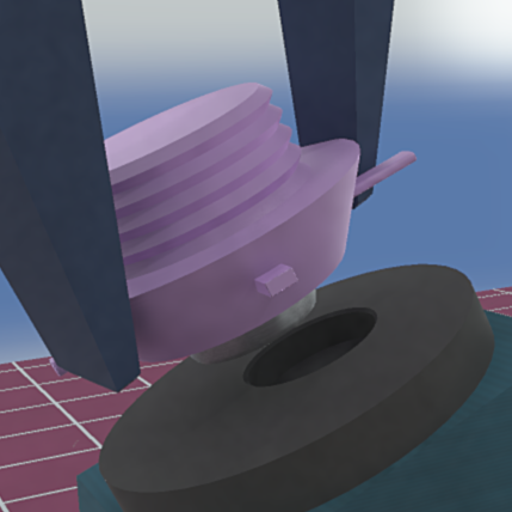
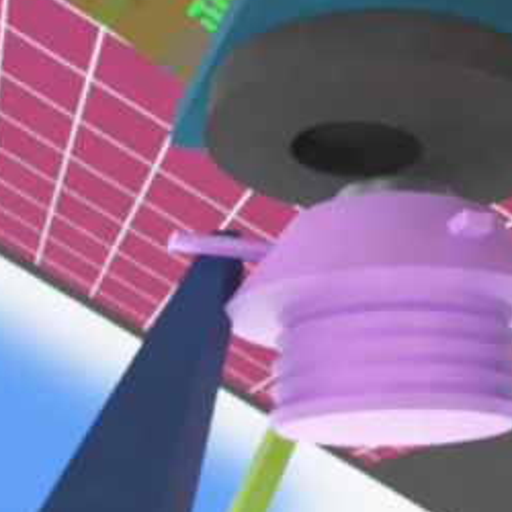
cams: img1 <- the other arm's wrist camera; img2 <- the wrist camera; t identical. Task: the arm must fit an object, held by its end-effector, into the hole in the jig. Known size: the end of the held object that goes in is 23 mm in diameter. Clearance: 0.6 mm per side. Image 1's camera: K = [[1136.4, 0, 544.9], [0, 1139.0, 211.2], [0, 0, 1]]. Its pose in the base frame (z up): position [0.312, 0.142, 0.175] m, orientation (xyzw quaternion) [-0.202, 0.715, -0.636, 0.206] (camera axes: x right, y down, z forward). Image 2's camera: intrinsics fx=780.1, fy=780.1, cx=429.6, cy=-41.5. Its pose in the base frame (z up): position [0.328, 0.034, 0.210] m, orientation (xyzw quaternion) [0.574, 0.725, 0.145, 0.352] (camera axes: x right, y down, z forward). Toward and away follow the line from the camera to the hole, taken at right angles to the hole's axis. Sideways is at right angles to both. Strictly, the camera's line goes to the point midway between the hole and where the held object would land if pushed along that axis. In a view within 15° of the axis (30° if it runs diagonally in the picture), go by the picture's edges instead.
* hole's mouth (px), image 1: (310, 345)
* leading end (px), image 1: (256, 326)
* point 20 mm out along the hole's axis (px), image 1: (260, 245)
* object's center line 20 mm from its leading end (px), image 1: (200, 223)
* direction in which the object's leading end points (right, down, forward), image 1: [0.37, 0.87, 0.33]
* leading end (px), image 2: (396, 199)
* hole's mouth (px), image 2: (356, 151)
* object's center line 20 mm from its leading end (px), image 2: (396, 316)
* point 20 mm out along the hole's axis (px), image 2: (350, 260)
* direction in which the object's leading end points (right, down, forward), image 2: [-0.03, -0.78, 0.62]
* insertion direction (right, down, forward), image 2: [-0.01, -0.78, 0.62]
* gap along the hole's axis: 8.8 mm
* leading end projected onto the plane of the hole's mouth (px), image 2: (397, 154)
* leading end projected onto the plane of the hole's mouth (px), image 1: (278, 370)

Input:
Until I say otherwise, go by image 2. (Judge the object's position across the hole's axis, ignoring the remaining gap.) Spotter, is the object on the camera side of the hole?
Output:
No

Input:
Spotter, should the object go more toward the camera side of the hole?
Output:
Yes

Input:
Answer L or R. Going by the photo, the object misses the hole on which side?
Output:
R

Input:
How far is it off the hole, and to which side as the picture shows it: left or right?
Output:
7.6 mm to the right

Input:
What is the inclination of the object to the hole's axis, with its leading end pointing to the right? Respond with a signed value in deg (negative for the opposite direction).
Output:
-1

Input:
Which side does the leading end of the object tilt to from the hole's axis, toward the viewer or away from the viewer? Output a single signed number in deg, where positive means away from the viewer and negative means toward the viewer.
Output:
0
